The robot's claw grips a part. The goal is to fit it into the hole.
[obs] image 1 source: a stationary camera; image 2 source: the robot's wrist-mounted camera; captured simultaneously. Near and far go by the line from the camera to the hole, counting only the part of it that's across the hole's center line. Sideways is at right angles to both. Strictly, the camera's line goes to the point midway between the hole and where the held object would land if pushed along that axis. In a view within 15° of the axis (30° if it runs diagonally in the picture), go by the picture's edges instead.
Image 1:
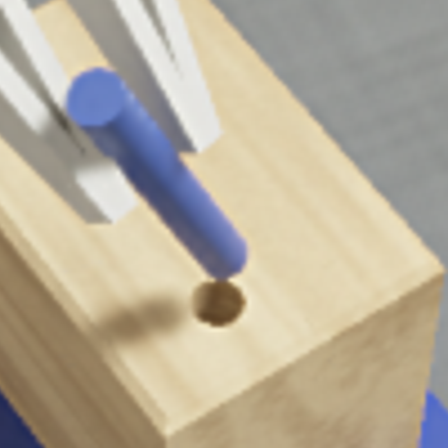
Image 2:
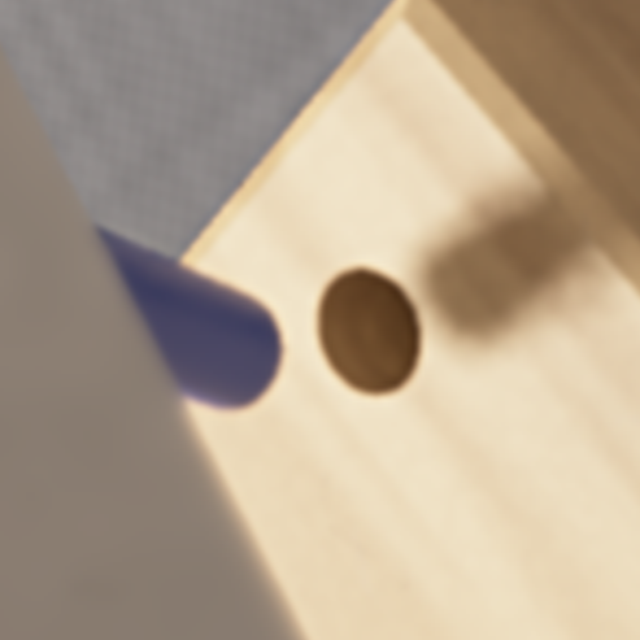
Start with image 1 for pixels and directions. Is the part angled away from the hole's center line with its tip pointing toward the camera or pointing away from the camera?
Away
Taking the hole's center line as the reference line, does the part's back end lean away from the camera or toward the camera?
Toward
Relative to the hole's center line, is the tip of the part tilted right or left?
Right
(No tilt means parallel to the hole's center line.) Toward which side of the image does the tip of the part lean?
Right
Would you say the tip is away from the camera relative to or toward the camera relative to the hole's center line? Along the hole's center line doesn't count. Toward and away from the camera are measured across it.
Toward
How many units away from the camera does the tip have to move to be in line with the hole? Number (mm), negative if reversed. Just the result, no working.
0.7
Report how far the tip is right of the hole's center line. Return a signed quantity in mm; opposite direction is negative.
0.5
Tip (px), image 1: (223, 255)
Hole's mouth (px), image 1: (217, 302)
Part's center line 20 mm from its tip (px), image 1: (174, 194)
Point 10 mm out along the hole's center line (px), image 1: (218, 248)
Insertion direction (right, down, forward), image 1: [-0.01, 0.55, 0.84]
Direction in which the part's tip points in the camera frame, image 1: [0.22, 0.28, 0.93]
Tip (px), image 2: (228, 350)
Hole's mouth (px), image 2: (368, 331)
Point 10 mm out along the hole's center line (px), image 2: (240, 367)
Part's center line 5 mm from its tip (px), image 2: (181, 331)
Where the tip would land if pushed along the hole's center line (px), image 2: (356, 315)
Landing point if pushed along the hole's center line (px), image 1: (222, 309)
